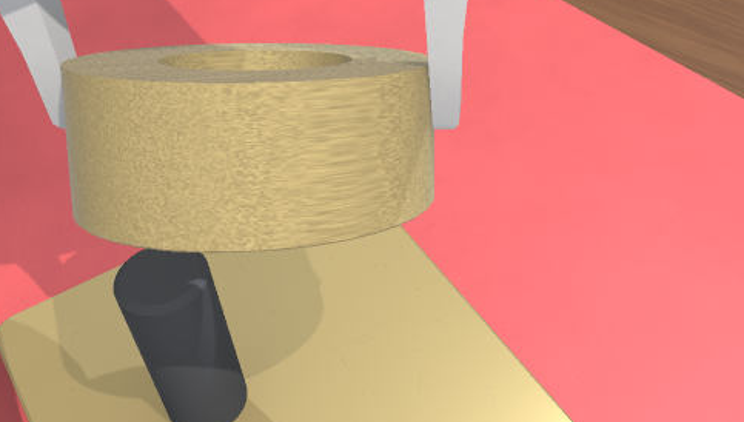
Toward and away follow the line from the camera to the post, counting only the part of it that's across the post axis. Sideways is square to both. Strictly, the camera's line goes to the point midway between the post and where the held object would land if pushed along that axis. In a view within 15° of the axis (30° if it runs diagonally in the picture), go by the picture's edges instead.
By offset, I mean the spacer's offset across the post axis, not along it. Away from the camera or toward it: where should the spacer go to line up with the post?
Away from it
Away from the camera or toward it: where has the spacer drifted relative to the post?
Toward it
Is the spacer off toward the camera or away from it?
toward
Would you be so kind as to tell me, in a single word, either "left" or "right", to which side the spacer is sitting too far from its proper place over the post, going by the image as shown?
right
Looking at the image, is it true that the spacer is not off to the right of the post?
No
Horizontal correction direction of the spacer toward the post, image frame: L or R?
L
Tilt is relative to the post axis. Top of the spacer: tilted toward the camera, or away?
Away
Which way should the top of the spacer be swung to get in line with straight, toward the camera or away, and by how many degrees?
Toward the camera, 30°
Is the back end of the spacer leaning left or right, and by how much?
Right, 13°
